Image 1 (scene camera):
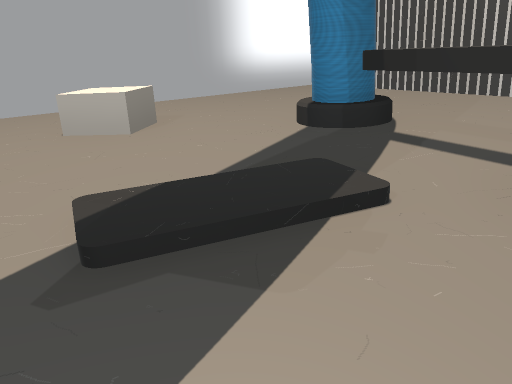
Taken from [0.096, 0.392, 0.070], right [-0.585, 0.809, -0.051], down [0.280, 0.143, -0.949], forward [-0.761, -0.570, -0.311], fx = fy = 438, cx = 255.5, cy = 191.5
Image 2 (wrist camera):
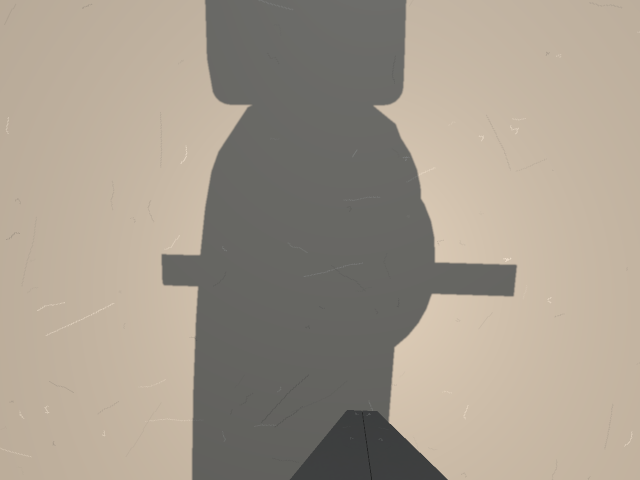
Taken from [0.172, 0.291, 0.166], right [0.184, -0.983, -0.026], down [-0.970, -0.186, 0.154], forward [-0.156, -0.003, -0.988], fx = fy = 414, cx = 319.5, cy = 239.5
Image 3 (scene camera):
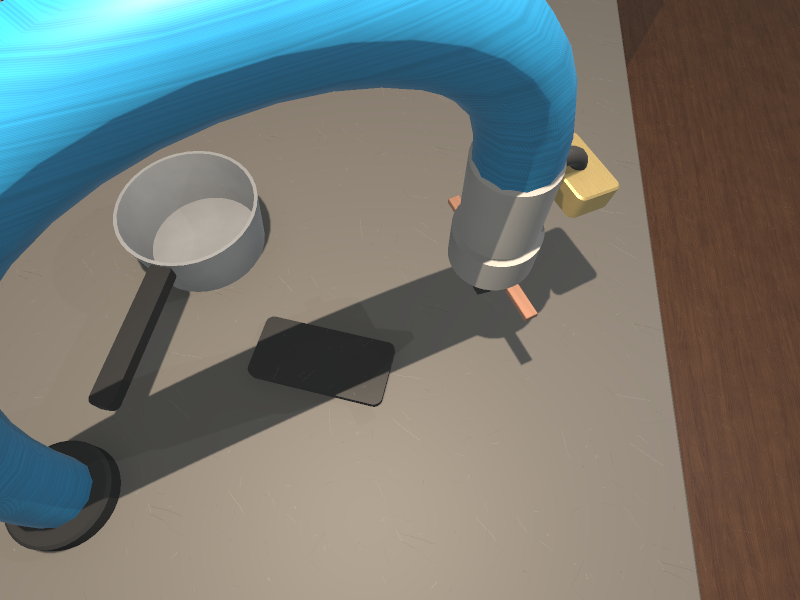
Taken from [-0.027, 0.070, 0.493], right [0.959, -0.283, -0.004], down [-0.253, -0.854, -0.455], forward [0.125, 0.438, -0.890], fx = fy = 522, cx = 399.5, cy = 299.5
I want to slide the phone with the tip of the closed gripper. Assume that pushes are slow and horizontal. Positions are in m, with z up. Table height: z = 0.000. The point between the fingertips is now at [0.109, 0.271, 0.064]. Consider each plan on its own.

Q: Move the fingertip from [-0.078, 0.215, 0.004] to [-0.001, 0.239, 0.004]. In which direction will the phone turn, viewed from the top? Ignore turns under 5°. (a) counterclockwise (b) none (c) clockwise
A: a

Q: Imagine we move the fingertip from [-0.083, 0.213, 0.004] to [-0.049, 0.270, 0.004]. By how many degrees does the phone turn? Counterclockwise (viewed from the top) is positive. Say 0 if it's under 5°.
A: 0

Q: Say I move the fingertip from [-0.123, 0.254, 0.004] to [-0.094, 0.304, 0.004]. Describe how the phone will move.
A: It slides, and turns clockwise by about 30° (seen from above).

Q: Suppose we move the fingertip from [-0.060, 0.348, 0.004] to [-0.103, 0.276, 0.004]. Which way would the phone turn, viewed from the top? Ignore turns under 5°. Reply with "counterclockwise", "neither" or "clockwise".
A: counterclockwise

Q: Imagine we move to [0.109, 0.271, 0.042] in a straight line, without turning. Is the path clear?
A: Yes.

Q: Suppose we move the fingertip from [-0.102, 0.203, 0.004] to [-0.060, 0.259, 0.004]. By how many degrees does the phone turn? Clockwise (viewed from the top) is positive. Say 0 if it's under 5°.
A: 0

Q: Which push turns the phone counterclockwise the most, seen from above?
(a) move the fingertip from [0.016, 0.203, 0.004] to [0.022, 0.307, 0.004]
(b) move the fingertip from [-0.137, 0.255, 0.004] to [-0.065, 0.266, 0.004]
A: (a)

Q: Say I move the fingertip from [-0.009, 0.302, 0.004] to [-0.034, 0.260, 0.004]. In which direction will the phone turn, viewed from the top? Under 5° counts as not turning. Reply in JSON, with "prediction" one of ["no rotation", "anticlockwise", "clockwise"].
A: {"prediction": "clockwise"}

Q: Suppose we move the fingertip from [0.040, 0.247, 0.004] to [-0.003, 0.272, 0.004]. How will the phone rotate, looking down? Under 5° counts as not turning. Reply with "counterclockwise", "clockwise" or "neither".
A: counterclockwise

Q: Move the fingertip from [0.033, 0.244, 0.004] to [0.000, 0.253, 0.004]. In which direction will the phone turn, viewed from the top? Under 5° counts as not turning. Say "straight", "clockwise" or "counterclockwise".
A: straight
